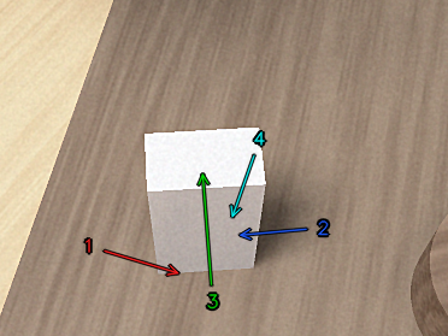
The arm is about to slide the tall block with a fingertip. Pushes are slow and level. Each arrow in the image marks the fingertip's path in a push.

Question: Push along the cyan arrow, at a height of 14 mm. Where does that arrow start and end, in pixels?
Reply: From (254, 155) to (232, 216)

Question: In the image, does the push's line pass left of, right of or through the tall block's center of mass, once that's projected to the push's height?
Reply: Right of it

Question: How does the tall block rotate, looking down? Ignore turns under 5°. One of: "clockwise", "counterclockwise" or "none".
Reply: clockwise
